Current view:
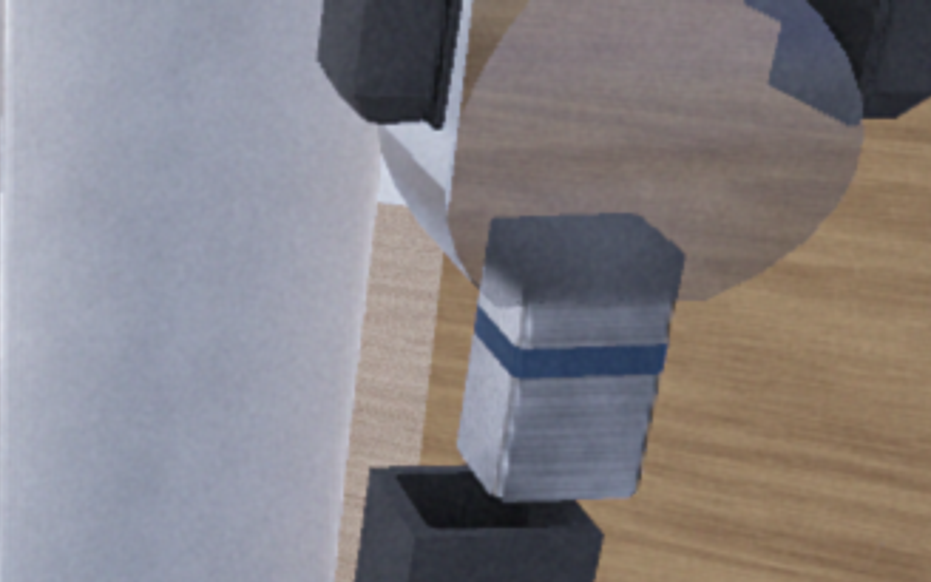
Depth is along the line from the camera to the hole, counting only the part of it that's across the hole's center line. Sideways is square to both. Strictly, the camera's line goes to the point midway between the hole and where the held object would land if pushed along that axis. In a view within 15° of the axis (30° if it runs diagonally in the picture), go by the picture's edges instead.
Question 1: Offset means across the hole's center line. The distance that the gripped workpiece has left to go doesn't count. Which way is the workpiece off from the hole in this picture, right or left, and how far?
Right, 4 mm
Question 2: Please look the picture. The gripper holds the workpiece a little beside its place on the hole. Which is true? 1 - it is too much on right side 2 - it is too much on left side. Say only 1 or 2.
1
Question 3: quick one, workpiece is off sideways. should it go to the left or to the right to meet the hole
to the left
